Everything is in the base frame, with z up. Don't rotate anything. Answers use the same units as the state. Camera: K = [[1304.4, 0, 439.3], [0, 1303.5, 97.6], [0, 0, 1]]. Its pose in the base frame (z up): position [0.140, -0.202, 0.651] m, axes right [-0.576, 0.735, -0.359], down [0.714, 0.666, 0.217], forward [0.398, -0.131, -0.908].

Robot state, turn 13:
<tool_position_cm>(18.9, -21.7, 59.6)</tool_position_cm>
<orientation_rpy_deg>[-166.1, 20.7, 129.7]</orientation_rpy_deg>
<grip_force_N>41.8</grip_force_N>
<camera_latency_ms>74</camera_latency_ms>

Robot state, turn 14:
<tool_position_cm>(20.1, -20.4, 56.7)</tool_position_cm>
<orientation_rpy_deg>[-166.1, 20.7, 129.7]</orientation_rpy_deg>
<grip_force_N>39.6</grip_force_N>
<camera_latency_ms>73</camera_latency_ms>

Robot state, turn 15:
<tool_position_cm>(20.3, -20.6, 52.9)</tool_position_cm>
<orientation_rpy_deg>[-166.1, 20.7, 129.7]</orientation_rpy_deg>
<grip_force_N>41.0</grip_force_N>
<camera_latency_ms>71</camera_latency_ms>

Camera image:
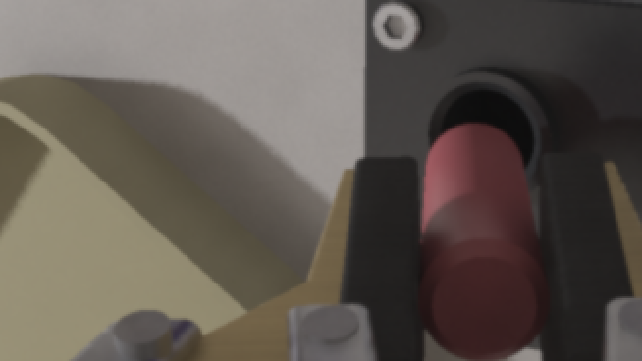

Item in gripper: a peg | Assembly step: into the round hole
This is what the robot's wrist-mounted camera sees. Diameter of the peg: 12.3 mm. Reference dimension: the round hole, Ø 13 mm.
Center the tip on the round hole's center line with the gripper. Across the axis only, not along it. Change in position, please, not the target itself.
(-0.2, -0.2, 0.0)
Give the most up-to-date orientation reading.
[-166.1, 20.7, 129.7]
